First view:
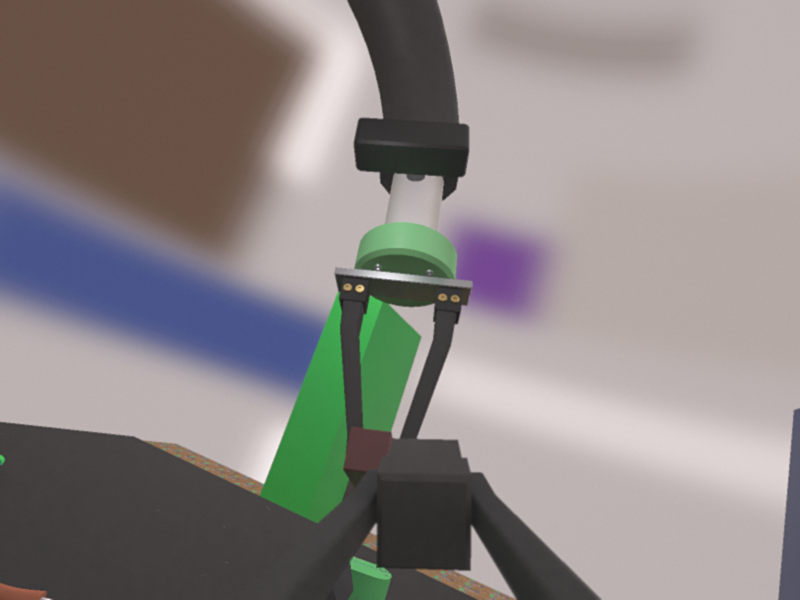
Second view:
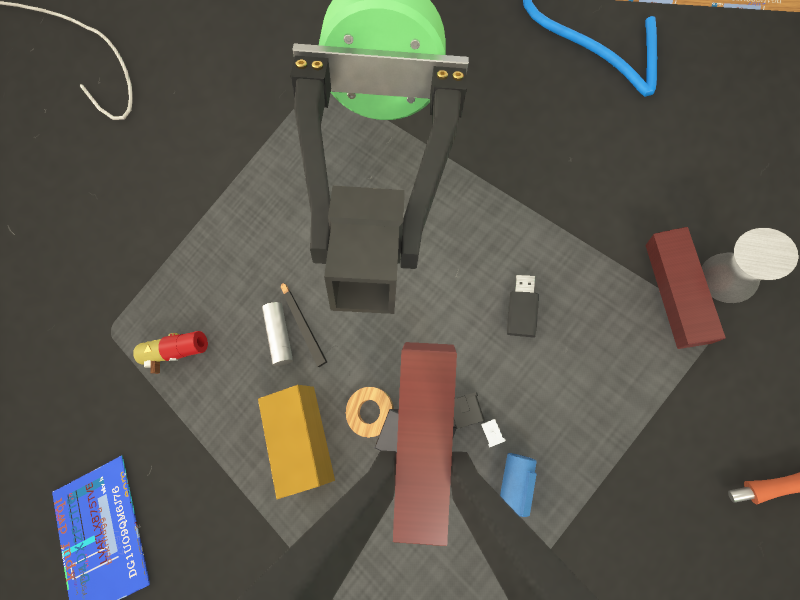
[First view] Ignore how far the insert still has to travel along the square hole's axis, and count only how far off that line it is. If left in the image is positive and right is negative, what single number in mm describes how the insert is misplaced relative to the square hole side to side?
+26.2 mm

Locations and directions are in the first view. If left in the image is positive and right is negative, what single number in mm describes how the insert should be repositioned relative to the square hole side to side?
-26.2 mm

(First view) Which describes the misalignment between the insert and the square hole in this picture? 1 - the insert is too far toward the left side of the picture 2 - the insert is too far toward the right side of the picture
1

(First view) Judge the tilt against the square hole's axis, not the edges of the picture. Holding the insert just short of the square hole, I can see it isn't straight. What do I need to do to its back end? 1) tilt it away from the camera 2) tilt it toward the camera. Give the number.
2

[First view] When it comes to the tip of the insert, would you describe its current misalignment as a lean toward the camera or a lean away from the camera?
Toward

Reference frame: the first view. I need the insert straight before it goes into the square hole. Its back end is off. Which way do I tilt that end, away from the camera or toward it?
Toward the camera.
